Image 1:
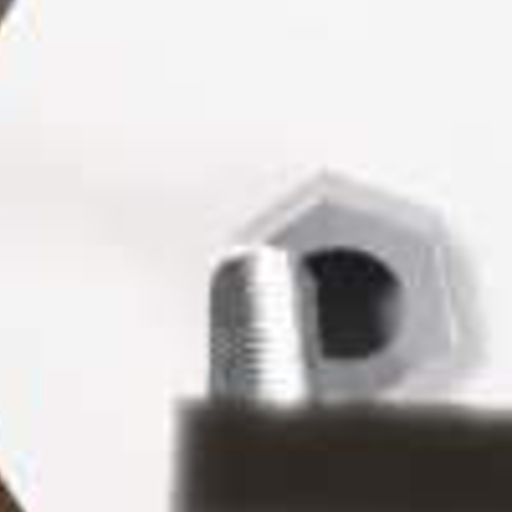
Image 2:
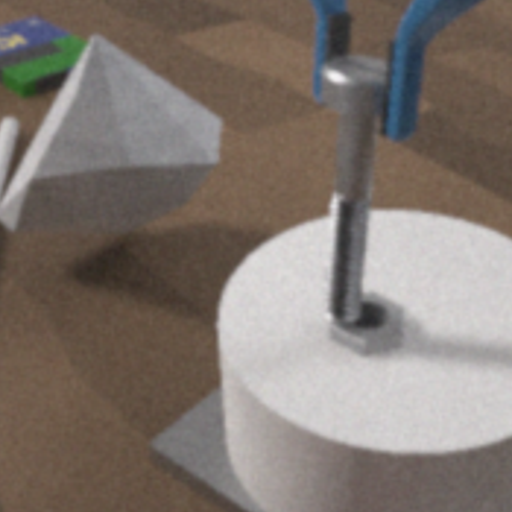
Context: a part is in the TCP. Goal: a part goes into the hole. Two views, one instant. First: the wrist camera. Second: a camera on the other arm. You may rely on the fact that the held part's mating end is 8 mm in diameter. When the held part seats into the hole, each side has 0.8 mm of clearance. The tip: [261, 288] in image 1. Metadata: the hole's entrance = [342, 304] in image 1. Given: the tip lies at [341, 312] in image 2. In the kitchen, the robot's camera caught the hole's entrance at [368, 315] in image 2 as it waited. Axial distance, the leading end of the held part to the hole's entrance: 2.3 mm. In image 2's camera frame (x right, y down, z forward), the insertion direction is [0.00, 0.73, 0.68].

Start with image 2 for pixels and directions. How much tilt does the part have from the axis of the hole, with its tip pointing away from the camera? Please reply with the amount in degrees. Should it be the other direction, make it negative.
-6
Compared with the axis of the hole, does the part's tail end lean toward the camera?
No
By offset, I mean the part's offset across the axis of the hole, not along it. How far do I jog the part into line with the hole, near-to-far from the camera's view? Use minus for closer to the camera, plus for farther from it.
+2.4 mm
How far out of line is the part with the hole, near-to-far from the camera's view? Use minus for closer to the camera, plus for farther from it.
-2.4 mm
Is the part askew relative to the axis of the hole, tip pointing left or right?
Left
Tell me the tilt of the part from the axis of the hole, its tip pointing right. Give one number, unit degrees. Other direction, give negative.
-2
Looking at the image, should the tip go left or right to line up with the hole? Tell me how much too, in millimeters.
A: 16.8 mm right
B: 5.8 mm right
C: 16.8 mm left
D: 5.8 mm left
B
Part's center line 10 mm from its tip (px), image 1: [263, 358]
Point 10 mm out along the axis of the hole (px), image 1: [334, 379]
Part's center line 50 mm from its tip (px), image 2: [361, 94]
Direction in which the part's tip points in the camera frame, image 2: [-0.05, 0.80, 0.60]
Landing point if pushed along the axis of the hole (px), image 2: [341, 321]
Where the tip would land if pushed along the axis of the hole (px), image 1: [264, 272]
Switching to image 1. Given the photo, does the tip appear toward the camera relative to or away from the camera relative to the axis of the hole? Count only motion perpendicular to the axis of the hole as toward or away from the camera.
Toward
